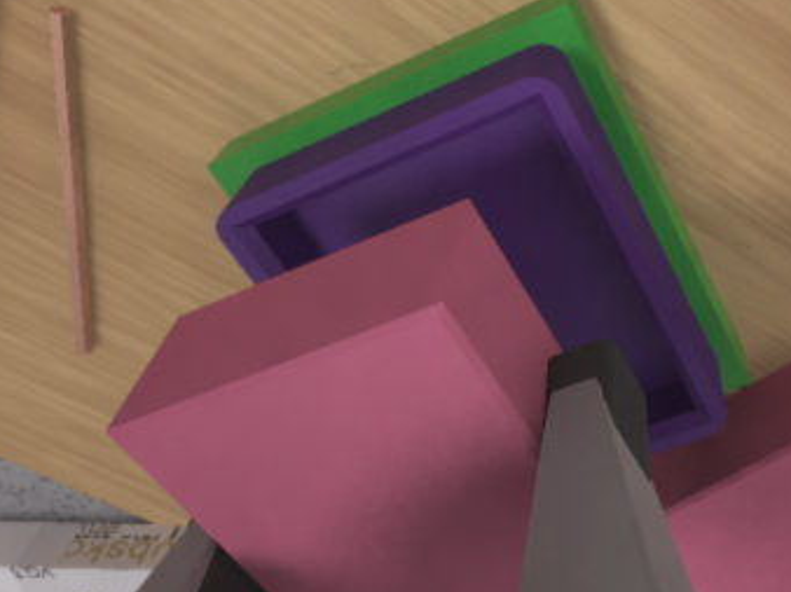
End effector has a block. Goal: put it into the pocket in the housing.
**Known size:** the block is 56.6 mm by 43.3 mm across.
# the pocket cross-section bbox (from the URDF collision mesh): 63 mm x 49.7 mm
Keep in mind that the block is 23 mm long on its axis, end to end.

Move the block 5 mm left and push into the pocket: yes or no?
No. That move goes the wrong way. Shift the block 5 mm right. Then guide it straight in.
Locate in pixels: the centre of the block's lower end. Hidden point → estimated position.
[432, 407]
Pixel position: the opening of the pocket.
[486, 330]
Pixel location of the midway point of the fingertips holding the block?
[420, 439]
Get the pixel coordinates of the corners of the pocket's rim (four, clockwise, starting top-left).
[248, 232], [534, 109], [698, 417], [450, 500]
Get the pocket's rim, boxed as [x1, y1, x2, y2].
[248, 109, 698, 500]
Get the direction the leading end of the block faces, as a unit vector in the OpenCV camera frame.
[-0.01, -0.54, 0.84]
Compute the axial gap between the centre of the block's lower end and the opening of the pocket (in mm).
23
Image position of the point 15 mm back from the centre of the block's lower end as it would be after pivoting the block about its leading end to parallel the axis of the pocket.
[411, 484]
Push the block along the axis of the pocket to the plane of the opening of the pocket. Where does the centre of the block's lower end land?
[457, 315]
